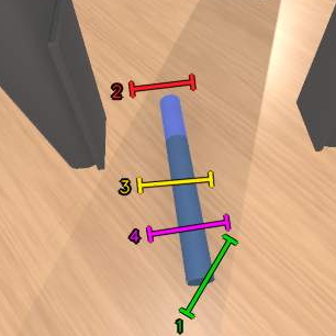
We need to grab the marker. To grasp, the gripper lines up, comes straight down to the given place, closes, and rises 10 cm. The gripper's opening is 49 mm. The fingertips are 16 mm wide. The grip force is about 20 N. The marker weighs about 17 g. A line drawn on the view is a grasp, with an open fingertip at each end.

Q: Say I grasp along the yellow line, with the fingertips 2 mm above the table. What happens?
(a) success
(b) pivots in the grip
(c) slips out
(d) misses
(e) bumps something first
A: a
